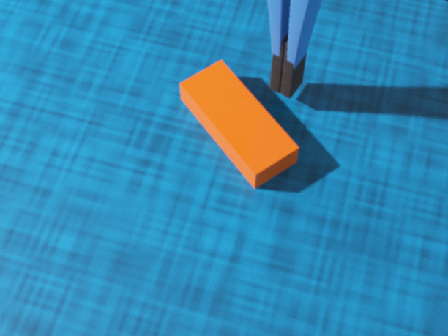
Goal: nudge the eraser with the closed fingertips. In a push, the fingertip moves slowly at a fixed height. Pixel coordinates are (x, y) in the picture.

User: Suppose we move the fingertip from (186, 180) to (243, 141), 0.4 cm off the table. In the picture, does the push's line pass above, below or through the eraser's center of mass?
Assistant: Below it

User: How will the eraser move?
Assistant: It slides, and turns counterclockwise by about 25° (seen from above).
